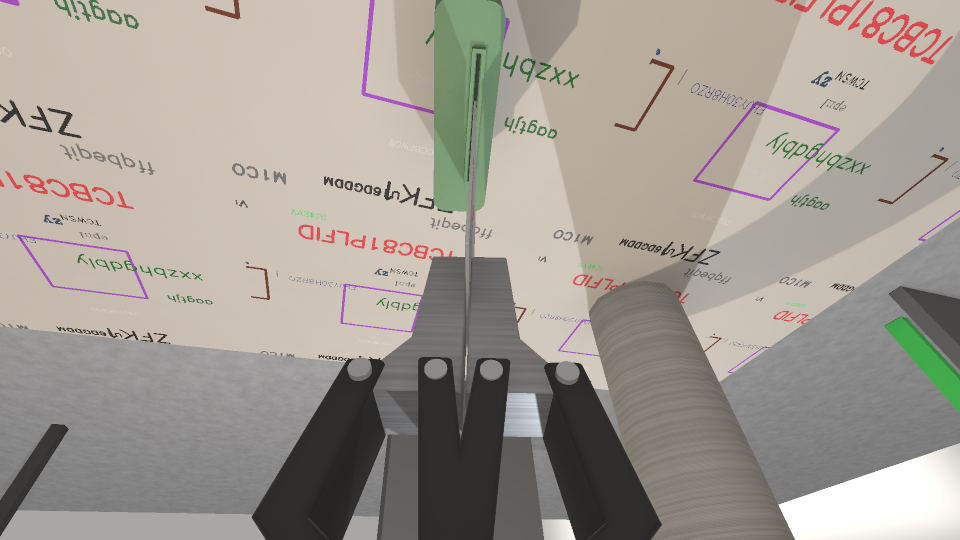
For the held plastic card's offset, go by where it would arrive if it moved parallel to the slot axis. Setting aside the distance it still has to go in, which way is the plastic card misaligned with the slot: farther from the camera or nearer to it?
Farther
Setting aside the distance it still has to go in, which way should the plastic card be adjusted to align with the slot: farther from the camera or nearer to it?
Nearer
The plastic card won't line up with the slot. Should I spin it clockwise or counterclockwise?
Spin it 4.0° clockwise.
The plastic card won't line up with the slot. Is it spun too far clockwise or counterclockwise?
It's spun 4.0° too far counterclockwise.
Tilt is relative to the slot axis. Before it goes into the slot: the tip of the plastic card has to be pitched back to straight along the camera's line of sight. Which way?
Toward the lens
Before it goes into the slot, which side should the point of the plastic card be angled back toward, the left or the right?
It should be angled back toward the left.
